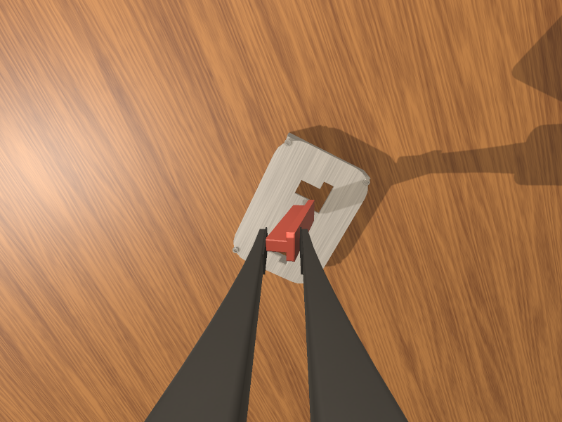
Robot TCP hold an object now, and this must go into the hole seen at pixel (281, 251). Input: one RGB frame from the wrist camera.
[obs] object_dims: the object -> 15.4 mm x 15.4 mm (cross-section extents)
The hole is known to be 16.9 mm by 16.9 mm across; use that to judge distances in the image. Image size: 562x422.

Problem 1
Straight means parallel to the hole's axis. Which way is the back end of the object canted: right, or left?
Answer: It's canted left.
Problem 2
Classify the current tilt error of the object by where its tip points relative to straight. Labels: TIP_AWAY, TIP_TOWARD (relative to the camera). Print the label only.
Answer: TIP_AWAY
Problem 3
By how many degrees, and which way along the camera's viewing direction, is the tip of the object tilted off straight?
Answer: 5° away from the camera
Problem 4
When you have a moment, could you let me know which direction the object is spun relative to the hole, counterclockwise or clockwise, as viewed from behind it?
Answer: Counterclockwise
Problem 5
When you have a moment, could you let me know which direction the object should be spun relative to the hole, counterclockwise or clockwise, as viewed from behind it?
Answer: Clockwise
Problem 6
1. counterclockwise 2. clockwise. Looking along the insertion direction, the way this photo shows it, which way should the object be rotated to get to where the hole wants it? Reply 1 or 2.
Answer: 2
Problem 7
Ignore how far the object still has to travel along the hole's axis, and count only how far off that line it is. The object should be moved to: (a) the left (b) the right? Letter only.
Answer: a
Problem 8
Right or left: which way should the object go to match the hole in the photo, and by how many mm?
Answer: Left, 15 mm
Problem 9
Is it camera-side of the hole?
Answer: Yes.
